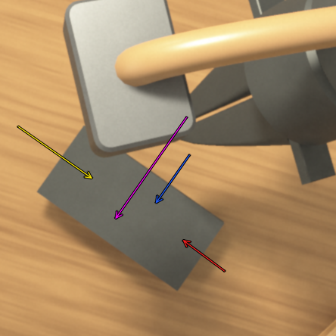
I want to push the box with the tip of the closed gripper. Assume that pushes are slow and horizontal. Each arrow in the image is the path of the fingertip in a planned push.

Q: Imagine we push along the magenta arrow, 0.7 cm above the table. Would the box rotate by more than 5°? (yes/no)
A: yes
